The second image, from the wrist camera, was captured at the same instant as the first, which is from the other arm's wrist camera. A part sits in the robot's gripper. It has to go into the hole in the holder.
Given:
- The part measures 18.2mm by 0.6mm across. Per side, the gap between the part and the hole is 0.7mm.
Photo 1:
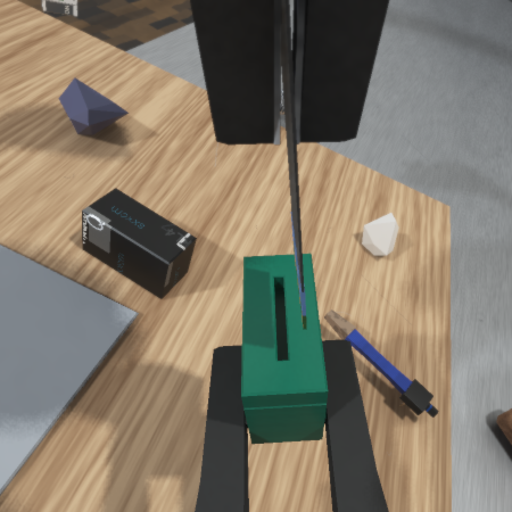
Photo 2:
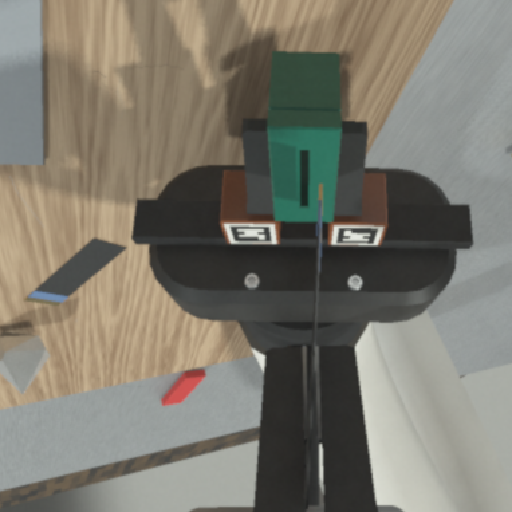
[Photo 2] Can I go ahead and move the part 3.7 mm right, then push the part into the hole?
Not yet. That move goes the wrong way. Swing the part's rear end 2° right, pivoting on its leading end. Shift the part 3.7 mm left. Then slide it straight in.
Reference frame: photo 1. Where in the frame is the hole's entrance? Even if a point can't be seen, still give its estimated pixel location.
[280, 314]
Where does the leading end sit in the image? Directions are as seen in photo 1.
[299, 287]
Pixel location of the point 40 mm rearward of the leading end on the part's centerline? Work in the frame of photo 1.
[285, 59]
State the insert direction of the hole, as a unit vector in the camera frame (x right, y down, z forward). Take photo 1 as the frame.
[0.02, 0.65, 0.76]
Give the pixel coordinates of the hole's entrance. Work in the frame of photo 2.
[304, 181]
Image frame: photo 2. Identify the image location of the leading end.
[320, 210]
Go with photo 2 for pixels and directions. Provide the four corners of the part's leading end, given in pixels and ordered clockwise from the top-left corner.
[319, 184], [322, 184], [321, 233], [319, 233]
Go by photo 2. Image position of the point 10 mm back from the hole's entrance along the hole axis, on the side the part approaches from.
[303, 217]
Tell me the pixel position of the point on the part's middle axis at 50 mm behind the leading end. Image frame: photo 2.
[308, 450]
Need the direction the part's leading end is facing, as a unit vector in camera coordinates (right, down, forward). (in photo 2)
[0.04, -0.86, 0.50]
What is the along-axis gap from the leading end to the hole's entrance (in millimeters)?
8.1 mm
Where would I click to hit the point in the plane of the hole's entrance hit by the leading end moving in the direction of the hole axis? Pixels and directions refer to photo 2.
[320, 181]
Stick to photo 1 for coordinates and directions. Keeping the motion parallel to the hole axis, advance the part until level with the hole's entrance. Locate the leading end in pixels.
[299, 313]
